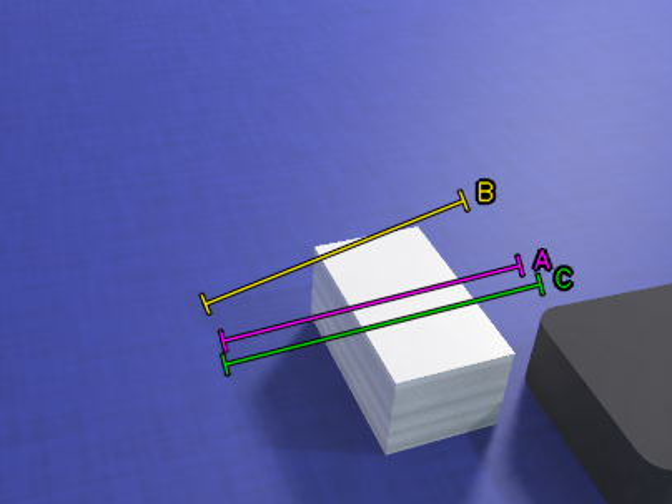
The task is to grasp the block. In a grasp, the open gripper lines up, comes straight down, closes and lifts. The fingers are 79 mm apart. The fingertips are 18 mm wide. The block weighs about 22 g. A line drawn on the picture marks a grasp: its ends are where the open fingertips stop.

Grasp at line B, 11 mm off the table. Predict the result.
It slips out as the fingers close.
